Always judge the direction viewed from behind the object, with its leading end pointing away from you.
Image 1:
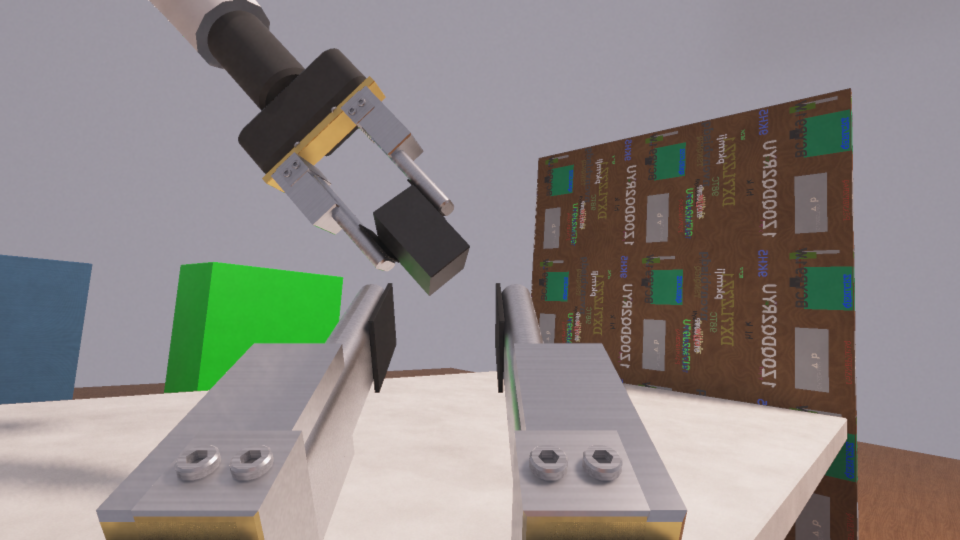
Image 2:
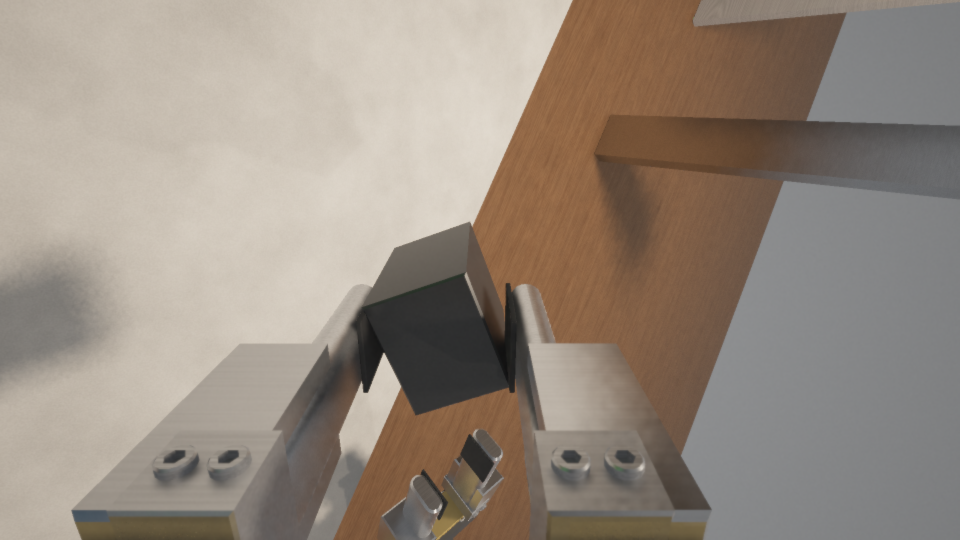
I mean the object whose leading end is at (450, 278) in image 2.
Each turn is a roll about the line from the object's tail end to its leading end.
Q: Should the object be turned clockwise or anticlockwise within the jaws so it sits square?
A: clockwise

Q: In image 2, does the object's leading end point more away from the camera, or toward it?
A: away

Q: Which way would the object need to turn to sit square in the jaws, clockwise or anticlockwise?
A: clockwise
